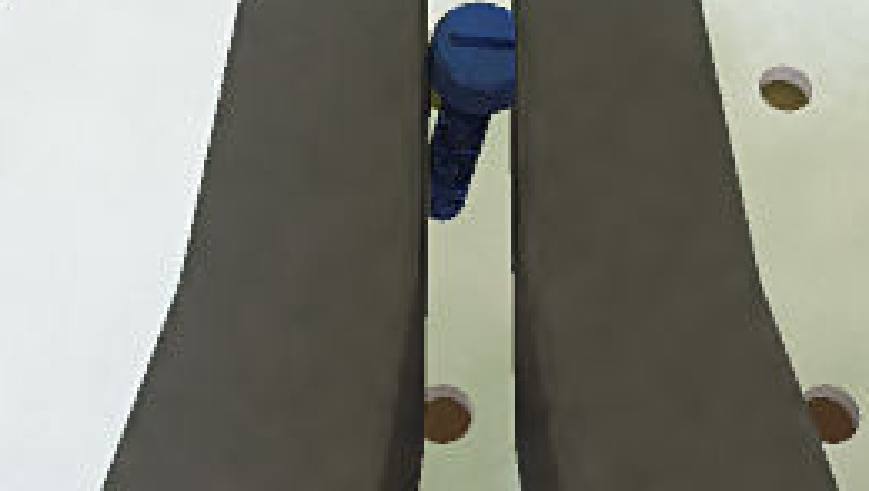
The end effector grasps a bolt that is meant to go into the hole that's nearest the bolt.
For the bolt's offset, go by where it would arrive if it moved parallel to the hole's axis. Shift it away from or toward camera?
Toward

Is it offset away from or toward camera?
Away

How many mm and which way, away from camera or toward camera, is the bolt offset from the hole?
3 mm away from the camera.

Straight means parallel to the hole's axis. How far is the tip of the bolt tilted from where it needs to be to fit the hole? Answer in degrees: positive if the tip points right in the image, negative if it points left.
-9°

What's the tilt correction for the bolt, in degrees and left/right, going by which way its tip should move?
9° right
